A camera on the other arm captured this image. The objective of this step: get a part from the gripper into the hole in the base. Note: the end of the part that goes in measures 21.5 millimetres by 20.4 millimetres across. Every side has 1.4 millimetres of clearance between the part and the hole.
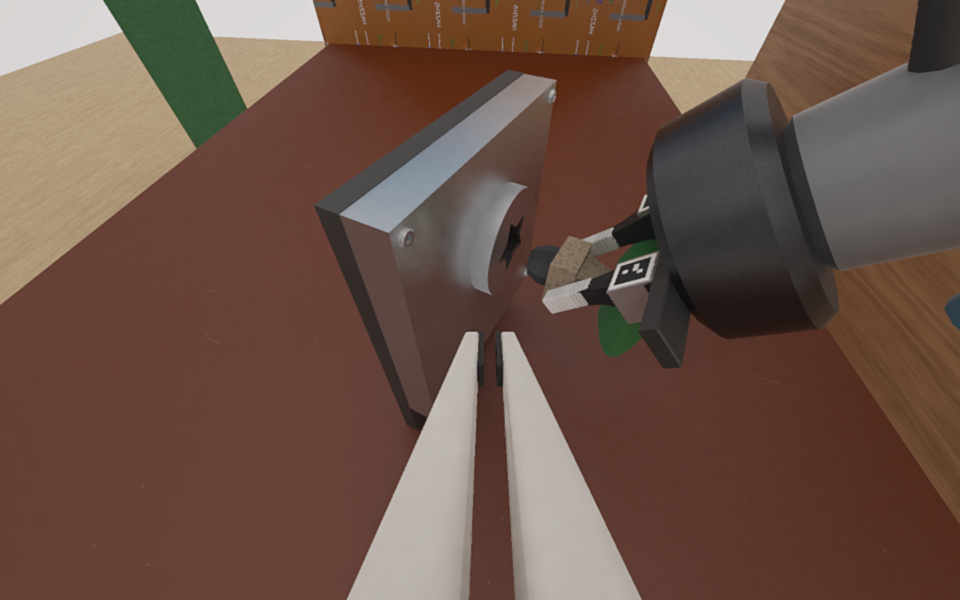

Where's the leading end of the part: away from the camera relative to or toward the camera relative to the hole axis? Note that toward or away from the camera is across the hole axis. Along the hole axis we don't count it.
away
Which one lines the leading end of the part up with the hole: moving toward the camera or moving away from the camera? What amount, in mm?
toward, 12.2 mm
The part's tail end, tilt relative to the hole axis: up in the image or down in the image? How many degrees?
up, 0.4°
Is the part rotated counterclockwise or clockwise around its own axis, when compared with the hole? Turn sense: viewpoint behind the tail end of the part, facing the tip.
clockwise
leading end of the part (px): x=530, y=259
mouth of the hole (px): x=512, y=243
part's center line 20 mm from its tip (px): x=566, y=271
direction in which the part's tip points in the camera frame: [-0.89, -0.35, 0.28]
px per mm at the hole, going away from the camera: 0.5
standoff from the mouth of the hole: 8.5 mm
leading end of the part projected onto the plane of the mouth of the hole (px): x=515, y=254
